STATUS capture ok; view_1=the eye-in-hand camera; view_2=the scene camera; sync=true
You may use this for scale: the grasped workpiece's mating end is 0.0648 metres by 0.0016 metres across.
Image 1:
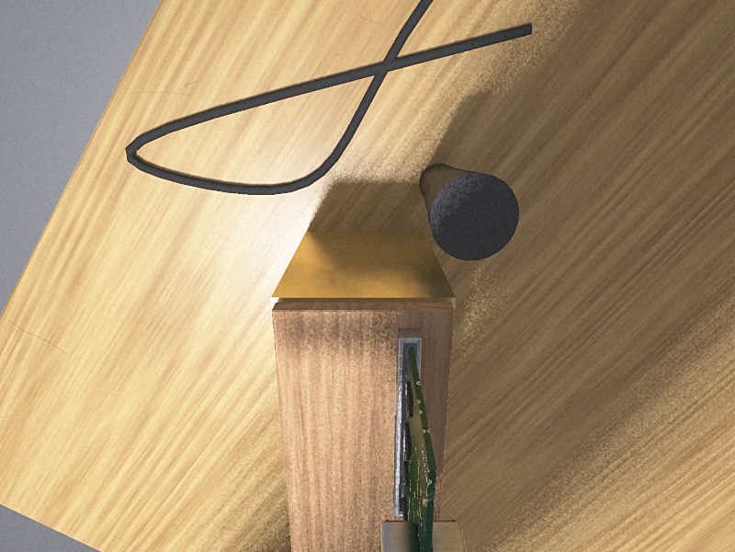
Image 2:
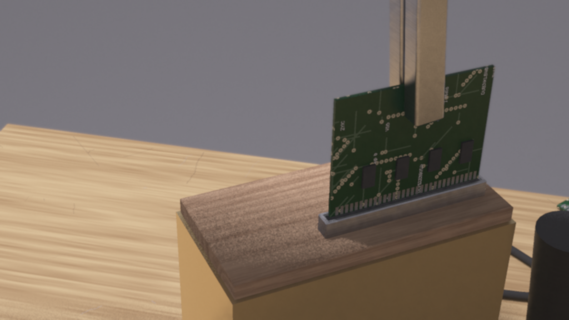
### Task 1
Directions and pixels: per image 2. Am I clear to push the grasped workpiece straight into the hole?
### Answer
Yes. It's lined up and straight, so slide it straight in.
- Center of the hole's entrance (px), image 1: (407, 435)
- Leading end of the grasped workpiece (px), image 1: (407, 435)
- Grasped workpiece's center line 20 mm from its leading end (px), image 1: (413, 483)
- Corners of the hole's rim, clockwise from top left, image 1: (405, 344), (415, 344), (408, 512), (399, 512)
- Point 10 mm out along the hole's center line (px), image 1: (409, 457)
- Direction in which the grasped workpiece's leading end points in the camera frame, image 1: [0.00, -0.35, 0.94]
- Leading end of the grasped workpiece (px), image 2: (405, 196)
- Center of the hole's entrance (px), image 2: (404, 196)
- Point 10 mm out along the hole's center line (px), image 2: (407, 174)
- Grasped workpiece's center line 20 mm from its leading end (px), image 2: (410, 151)
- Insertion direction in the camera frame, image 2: [-0.02, 0.84, 0.54]
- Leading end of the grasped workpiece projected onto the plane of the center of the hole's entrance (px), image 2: (405, 196)
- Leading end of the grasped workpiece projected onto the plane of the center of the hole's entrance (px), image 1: (407, 435)
